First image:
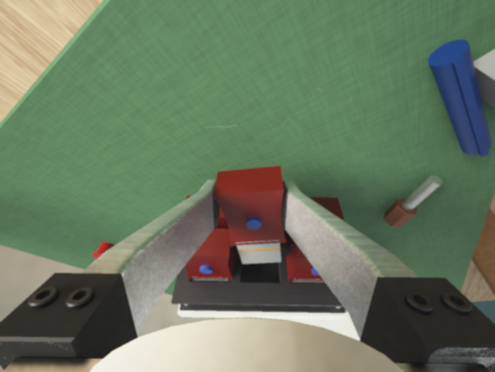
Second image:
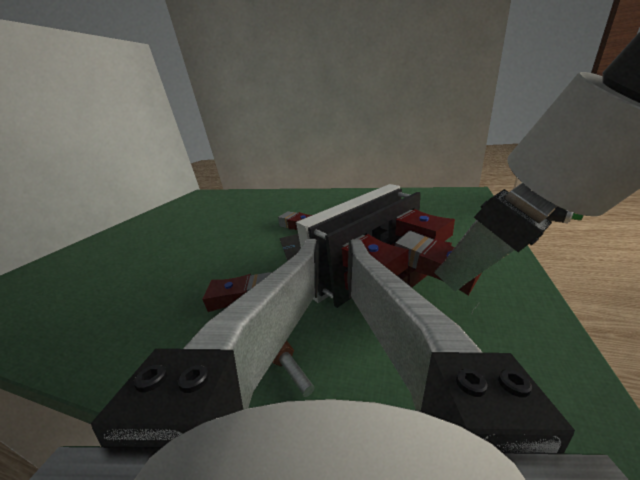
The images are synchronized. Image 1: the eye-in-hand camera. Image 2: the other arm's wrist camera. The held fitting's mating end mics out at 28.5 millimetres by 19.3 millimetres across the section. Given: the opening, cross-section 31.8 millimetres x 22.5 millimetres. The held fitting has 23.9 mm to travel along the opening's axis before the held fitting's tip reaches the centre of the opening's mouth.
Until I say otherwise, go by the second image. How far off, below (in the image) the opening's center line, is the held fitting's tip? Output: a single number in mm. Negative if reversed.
3

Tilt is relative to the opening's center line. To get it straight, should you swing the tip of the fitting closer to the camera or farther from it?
farther

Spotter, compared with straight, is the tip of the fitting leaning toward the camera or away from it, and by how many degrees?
Toward the camera, 11°

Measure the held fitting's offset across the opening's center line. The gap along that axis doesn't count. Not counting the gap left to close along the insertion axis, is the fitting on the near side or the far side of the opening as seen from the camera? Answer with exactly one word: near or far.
far

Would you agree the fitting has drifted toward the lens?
No

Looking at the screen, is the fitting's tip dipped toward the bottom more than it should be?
No

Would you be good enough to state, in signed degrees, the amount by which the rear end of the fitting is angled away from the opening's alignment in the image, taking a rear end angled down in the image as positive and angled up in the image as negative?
+2°

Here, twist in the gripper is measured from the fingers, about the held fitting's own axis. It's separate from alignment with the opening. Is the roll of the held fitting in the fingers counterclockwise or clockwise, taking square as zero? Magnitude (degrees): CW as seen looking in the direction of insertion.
1 degree clockwise
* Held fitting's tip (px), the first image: [261, 251]
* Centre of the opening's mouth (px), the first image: [260, 267]
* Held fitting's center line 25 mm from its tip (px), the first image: [258, 232]
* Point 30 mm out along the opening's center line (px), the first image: [262, 253]
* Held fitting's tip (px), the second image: [401, 244]
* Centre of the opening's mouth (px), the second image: [382, 234]
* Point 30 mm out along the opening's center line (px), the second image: [406, 243]
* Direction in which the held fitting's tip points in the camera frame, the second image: [-0.76, -0.36, 0.55]
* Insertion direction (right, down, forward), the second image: [-0.65, -0.30, 0.70]
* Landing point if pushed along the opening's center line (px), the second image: [382, 237]
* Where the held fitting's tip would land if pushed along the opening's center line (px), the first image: [260, 263]
